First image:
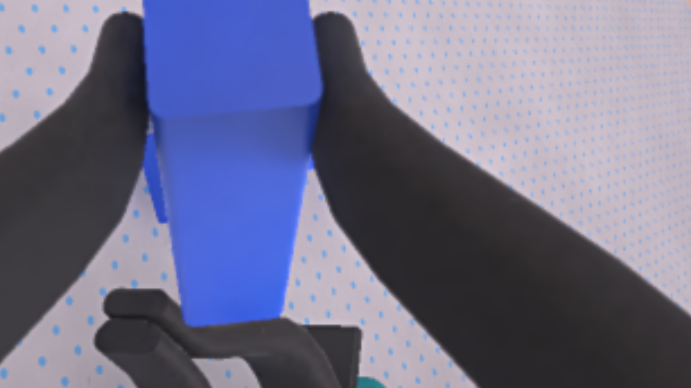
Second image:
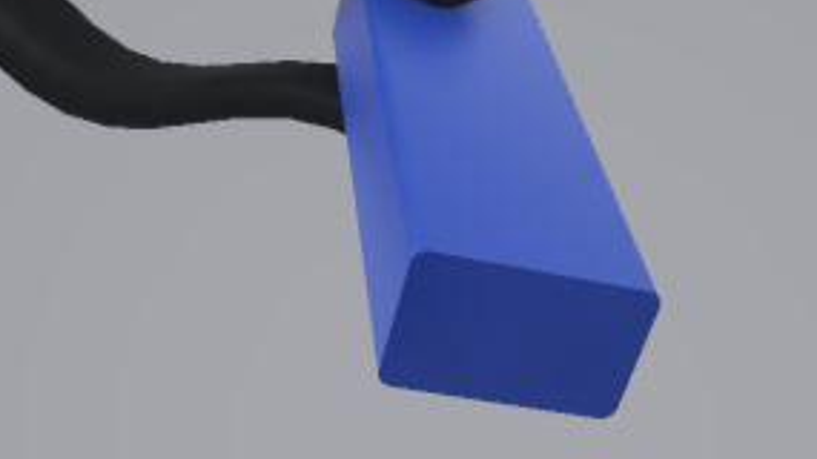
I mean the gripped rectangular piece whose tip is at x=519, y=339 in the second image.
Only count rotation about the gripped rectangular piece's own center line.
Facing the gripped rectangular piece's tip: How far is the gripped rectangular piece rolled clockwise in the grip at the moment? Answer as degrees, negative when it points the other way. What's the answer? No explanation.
6
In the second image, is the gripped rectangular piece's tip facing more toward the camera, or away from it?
toward
